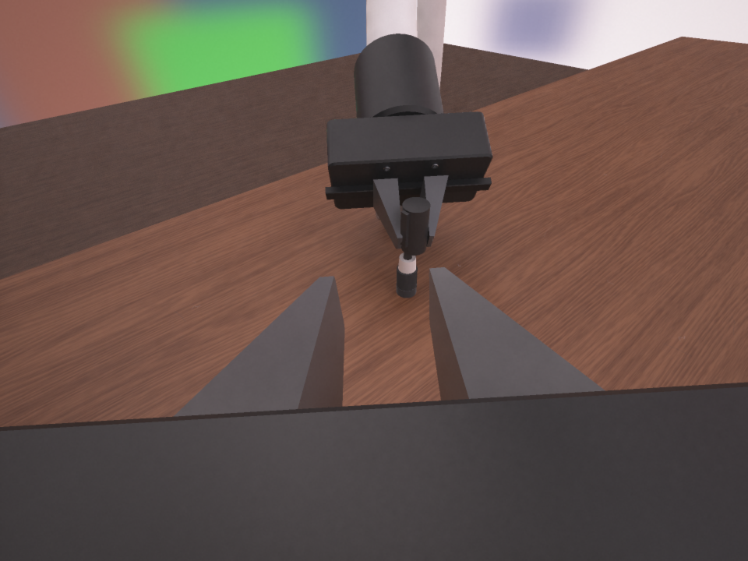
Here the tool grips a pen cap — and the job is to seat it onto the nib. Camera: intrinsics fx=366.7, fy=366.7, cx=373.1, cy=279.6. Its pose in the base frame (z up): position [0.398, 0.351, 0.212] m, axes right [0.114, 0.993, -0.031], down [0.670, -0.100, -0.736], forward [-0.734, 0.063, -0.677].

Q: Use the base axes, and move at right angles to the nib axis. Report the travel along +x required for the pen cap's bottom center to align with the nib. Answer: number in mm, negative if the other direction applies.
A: 0.0

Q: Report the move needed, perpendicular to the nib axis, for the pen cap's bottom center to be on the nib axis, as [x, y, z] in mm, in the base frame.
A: [0.0, -4.3, 0.0]

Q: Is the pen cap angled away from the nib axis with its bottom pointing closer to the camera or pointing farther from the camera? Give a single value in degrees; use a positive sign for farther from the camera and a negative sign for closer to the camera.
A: 3

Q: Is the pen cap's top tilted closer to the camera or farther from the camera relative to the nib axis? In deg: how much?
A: closer, 3°

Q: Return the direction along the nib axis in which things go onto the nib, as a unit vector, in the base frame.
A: [0.00, 0.00, -1.00]
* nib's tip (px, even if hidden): [407, 249]
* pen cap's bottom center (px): [413, 247]
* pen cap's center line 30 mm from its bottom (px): [415, 213]
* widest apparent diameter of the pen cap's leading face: 25 px
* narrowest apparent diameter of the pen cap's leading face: 16 px
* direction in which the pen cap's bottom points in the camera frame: [0.03, 0.70, 0.71]
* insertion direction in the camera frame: [0.03, 0.74, 0.68]
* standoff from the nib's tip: 1.7 mm
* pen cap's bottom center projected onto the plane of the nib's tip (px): [413, 249]
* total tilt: 3°
